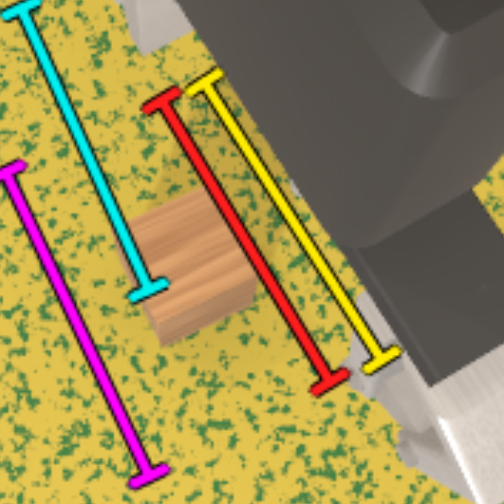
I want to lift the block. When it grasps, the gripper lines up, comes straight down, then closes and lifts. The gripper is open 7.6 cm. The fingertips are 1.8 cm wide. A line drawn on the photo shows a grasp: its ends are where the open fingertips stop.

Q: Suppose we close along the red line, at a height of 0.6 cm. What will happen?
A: It's held firmly, and lifts cleanly.
